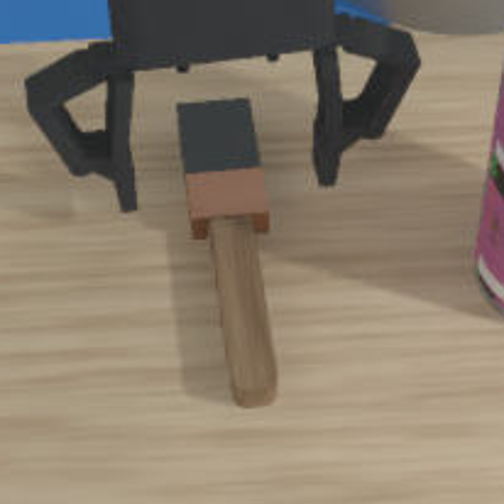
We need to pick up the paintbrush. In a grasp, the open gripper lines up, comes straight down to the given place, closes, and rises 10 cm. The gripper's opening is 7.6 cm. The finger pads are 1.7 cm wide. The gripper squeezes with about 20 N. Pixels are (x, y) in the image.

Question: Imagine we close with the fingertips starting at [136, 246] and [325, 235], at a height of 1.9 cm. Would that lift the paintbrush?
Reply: No.
